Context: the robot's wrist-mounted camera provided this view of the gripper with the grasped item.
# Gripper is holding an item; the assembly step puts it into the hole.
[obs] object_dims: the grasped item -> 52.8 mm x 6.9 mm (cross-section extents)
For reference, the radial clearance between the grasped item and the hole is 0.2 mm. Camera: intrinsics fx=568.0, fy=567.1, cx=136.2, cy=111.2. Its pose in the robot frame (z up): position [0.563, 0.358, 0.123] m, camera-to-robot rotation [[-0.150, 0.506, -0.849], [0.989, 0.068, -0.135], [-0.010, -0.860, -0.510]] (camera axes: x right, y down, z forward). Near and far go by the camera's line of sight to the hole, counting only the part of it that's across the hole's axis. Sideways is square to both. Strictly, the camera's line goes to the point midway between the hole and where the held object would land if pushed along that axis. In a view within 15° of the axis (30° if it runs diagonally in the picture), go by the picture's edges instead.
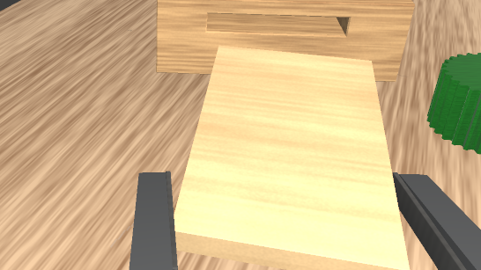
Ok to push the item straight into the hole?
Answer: No. Swing the item's rear end 9° to the right, pivoting on its tip. Move the item 1.9 mm to the left and 6.5 mm toward the viewer. Then push it straight in.
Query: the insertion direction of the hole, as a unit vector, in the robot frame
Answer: [-1.00, -0.04, 0.00]
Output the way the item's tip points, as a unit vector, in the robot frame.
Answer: [-0.99, 0.09, 0.07]
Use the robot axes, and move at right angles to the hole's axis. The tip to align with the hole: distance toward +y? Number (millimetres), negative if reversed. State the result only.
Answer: -4.0
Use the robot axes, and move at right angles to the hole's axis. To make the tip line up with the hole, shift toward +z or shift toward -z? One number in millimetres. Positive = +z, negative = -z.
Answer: 5.4
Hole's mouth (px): (276, 24)
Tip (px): (291, 60)
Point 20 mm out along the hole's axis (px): (282, 46)
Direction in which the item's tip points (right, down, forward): [0.24, -0.56, 0.79]
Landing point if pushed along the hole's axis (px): (285, 38)
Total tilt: 9°
